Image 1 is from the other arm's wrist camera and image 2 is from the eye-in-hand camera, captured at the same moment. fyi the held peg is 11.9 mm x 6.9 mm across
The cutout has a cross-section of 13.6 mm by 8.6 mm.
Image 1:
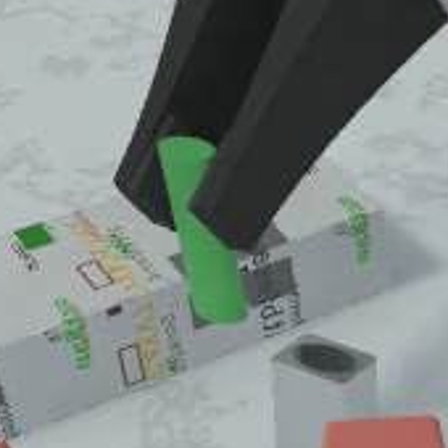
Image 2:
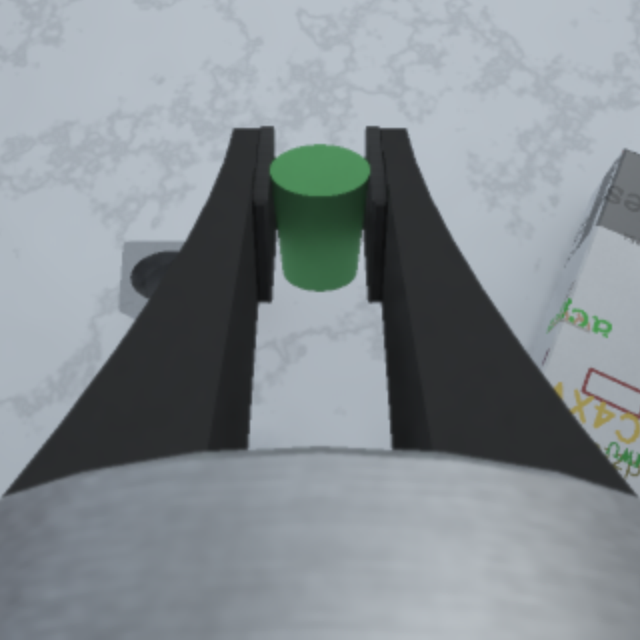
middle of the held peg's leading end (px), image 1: (220, 311)
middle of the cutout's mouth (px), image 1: (324, 357)
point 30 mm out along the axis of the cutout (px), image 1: (321, 217)
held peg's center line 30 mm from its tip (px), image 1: (193, 180)
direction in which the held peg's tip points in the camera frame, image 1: [0.02, 0.77, 0.64]
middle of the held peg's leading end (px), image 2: (319, 270)
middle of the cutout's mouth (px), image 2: (171, 276)
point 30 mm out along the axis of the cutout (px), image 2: (125, 235)
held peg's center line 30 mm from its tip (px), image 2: (319, 193)
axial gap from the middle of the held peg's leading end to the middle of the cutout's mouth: 2 mm
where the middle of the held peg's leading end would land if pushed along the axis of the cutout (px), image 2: (320, 273)
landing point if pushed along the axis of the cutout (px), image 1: (221, 321)
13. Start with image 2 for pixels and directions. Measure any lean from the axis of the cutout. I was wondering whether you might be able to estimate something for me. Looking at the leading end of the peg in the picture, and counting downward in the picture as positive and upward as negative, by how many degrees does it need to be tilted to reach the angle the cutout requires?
-9°
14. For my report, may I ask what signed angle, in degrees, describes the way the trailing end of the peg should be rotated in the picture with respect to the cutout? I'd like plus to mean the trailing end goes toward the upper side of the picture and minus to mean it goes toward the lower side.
-9°
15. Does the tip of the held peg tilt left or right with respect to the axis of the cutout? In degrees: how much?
left, 2 deg
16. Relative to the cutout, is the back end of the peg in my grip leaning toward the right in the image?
Yes
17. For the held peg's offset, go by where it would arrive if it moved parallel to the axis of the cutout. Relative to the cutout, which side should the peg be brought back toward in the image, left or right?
Left
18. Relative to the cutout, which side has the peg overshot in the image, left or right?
Right
